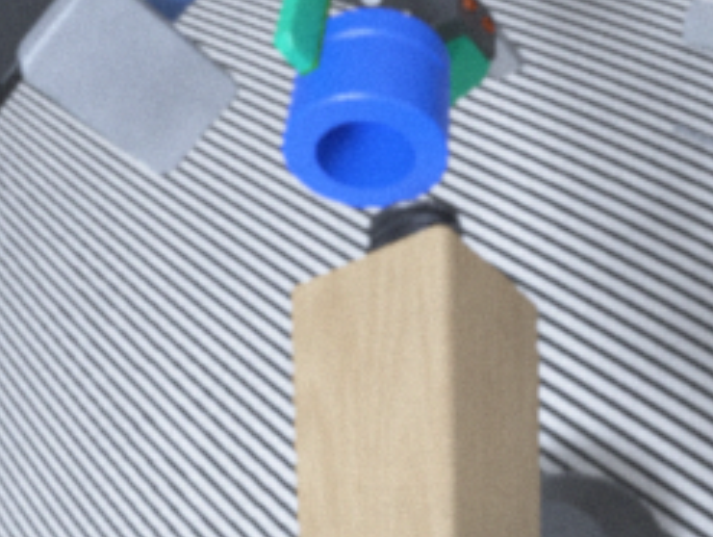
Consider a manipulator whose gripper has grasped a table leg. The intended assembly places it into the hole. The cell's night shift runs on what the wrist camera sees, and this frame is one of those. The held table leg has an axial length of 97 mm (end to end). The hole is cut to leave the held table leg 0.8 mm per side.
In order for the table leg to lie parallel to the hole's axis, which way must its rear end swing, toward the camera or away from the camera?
Toward
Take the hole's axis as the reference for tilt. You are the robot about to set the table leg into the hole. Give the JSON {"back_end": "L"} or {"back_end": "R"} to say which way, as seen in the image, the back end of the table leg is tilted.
{"back_end": "R"}
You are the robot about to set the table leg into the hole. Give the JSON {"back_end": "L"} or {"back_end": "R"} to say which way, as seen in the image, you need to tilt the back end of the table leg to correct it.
{"back_end": "L"}
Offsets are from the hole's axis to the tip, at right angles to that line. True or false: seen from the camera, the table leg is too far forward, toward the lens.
False
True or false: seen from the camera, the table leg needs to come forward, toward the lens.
True
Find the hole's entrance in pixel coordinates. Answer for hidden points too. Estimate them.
[365, 156]
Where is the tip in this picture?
[415, 225]
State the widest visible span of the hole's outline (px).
102 px
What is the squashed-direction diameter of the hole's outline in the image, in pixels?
68 px
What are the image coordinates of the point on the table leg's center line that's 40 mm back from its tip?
[420, 453]
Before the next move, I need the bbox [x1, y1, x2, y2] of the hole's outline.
[314, 120, 416, 189]
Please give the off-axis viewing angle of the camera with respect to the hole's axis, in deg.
48°
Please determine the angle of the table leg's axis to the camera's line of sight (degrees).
54°
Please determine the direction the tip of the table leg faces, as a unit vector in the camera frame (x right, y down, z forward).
[-0.01, -0.89, 0.46]
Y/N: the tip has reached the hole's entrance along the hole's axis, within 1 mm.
No
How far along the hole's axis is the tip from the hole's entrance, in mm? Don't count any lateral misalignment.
12 mm
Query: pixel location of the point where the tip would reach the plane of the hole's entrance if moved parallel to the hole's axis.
[418, 172]
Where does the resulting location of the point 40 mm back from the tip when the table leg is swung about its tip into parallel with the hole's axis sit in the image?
[403, 449]
